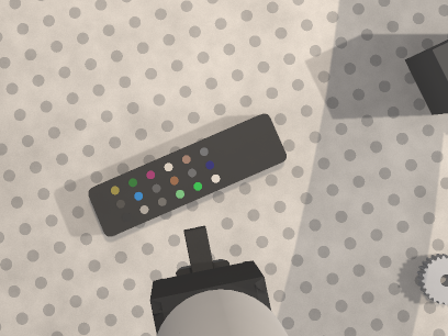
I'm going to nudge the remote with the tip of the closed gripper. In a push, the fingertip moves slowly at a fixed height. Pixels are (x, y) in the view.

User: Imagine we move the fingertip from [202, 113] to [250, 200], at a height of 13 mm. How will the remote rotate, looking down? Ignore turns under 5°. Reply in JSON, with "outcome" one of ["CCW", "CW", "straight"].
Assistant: {"outcome": "CW"}
